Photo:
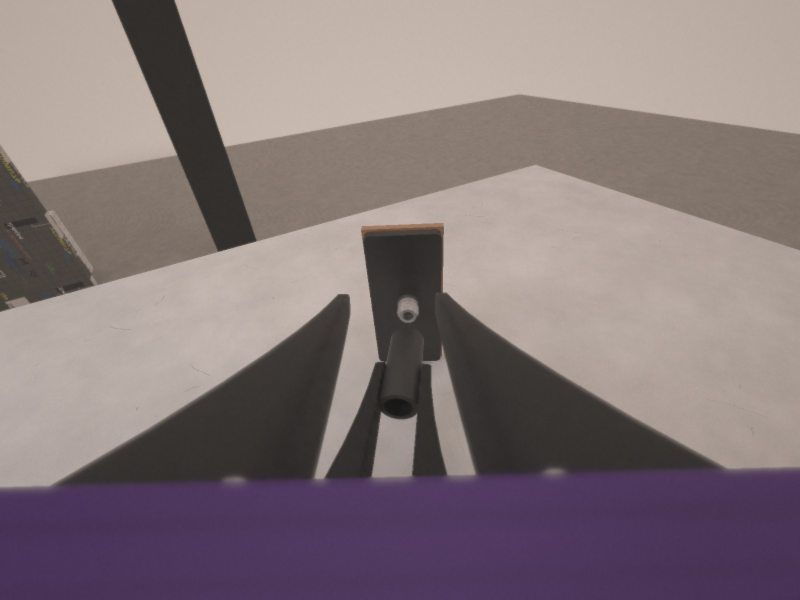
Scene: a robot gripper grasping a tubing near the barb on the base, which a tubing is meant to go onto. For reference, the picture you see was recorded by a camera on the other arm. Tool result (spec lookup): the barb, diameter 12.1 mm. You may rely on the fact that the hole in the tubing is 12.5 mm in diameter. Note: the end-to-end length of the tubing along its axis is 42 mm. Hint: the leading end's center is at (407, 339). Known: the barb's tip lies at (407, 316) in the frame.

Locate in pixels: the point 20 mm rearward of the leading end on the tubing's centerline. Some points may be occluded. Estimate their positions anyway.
(403, 368)
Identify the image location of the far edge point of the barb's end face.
(407, 322)
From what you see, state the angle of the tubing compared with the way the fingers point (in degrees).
5
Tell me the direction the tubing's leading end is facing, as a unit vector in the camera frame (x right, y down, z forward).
[0.11, -0.61, 0.78]
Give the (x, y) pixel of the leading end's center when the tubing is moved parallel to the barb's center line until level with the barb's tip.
(408, 319)
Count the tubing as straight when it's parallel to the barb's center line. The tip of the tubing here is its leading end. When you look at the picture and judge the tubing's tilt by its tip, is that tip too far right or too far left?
The tip is too far right.
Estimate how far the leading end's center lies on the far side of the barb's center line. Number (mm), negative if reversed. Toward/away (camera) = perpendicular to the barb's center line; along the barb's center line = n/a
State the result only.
2.5
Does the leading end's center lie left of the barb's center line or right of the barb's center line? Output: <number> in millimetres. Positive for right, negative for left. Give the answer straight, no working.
0.2
